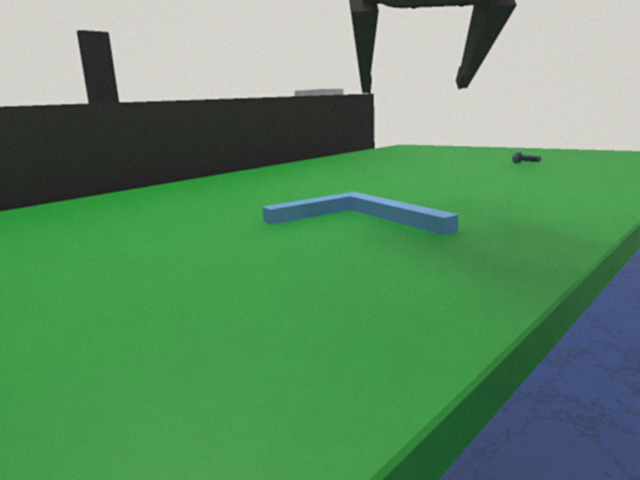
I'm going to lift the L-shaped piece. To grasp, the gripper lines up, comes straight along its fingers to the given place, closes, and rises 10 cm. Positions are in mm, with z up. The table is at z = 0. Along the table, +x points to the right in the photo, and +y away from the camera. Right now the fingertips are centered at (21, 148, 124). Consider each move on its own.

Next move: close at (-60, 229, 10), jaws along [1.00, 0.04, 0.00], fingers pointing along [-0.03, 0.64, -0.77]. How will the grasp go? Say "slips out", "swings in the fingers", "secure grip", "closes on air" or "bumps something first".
bumps something first

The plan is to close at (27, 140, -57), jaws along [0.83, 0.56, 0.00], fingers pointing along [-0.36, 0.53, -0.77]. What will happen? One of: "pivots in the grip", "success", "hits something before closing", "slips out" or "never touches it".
hits something before closing

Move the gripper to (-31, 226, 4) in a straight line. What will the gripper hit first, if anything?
The L-shaped piece

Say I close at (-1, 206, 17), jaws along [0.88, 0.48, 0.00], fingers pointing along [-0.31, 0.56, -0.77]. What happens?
It's held firmly, and lifts cleanly.

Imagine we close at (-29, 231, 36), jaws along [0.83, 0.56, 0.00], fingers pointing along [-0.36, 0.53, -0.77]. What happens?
The fingers miss it, and close on air.

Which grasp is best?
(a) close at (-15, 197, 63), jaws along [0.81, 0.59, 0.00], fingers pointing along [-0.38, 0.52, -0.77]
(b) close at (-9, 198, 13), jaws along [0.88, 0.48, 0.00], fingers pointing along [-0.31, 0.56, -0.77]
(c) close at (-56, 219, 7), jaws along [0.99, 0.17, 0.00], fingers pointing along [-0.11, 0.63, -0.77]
(b)
